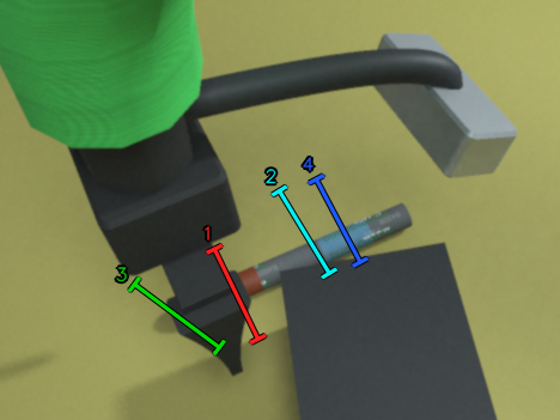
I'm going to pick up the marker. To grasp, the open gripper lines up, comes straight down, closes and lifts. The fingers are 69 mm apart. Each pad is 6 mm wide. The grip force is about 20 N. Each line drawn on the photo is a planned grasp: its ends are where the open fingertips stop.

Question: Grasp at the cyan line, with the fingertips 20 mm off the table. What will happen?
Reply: The fingers miss it, and close on air.
